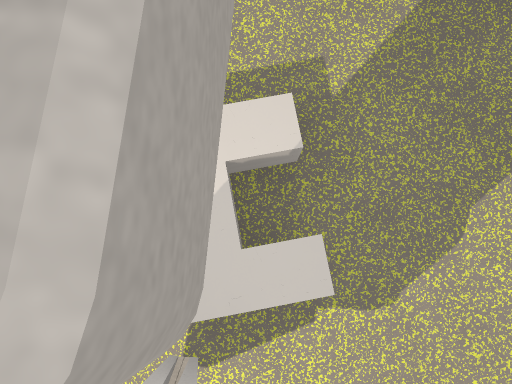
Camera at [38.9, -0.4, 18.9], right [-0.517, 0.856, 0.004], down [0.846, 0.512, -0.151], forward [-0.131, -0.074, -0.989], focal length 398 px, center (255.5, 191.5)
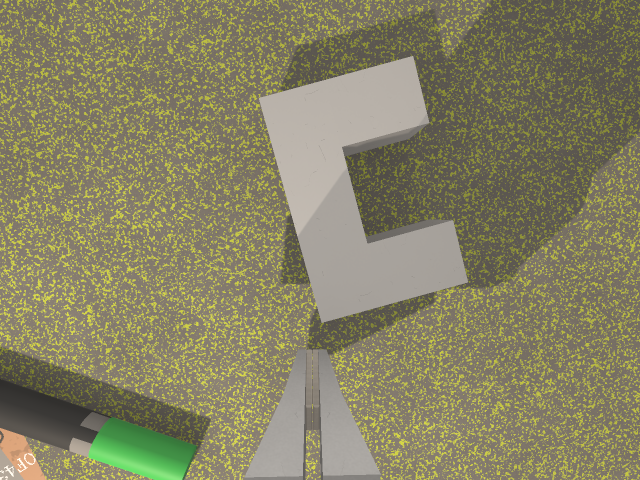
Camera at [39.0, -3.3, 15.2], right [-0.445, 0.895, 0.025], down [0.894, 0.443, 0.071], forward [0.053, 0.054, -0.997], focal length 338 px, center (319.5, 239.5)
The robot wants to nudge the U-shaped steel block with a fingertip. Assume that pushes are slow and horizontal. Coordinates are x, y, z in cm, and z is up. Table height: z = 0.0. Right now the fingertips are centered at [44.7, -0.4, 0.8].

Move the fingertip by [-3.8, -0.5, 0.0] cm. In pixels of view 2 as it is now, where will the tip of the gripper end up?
[342, 278]

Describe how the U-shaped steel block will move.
It slides along with almost no turn.

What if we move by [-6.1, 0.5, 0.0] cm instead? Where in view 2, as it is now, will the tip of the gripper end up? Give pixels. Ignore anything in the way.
[384, 241]

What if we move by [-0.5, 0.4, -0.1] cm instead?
[324, 353]

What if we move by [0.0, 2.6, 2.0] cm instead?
[372, 410]
